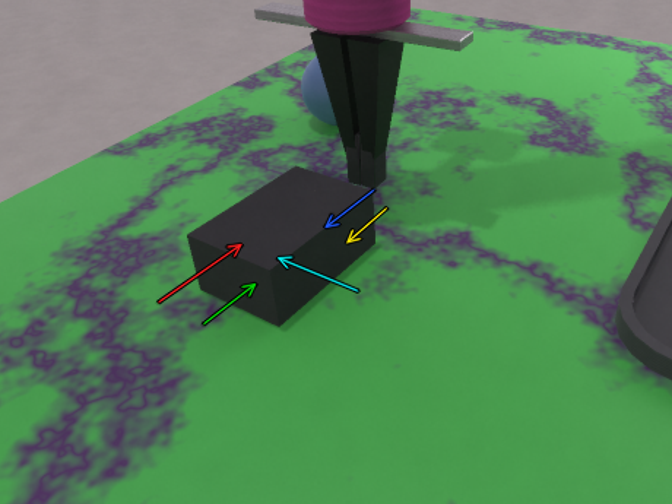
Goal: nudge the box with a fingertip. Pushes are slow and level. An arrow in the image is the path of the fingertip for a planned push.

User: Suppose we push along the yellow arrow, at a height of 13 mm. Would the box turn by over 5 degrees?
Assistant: Yes
